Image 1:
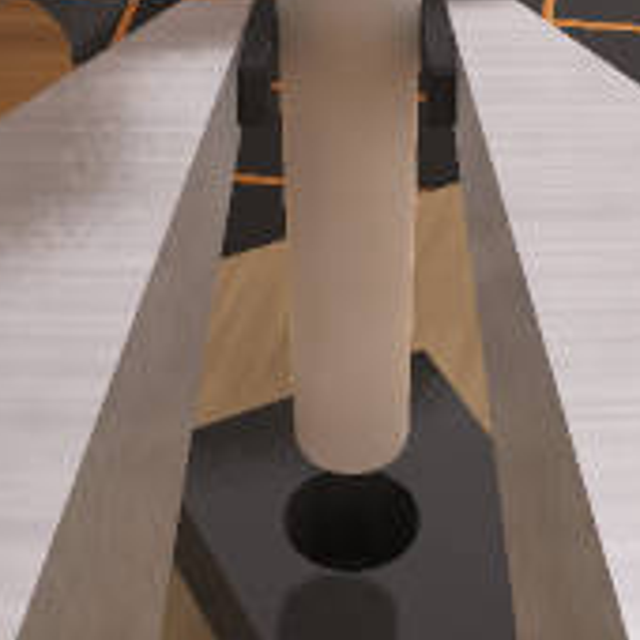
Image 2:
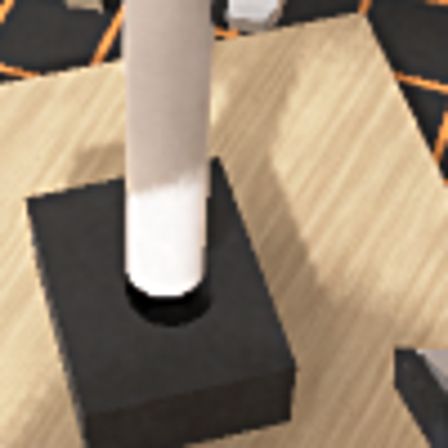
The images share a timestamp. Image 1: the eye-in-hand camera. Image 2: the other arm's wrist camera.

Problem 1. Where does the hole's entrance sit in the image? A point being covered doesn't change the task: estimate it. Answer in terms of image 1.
[351, 518]
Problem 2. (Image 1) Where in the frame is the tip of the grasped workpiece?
[351, 428]
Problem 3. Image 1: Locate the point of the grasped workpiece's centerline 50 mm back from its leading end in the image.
[349, 47]
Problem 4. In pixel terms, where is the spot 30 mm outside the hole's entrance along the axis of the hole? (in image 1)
[350, 308]
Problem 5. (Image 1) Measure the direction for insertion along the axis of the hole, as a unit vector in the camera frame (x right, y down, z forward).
[0.00, 0.84, 0.54]
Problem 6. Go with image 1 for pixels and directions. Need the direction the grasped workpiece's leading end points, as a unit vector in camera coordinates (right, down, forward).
[0.00, 0.79, 0.61]
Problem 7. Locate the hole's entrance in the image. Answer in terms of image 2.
[171, 288]
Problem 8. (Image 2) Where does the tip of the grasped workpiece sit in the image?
[166, 266]
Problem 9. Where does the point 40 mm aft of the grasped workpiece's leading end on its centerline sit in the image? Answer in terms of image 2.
[168, 59]
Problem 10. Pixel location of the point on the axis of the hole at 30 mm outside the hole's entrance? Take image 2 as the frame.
[169, 164]
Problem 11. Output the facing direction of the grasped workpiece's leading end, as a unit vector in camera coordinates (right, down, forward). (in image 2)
[-0.01, 0.62, 0.78]
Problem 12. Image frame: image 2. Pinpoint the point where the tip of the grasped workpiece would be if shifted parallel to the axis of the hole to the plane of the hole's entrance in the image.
[166, 305]
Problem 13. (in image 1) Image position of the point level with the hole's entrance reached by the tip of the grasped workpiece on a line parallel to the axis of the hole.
[351, 495]
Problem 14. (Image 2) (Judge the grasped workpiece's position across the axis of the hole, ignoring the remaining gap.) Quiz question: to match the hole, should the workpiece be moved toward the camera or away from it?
Away from it
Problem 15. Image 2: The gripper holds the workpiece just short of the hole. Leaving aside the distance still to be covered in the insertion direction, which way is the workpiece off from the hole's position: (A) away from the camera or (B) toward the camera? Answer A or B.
B
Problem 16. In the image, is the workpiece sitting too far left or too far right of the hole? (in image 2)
Left
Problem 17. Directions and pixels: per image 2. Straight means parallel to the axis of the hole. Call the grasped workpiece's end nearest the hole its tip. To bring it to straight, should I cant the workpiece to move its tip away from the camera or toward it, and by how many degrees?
Tip away from the camera, 5.0°
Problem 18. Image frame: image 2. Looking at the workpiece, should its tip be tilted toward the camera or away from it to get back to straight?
away
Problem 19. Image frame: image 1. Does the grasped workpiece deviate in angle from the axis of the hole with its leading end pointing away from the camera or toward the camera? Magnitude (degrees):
Away, 5.1°
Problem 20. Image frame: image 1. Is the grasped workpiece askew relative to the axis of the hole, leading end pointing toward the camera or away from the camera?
Away
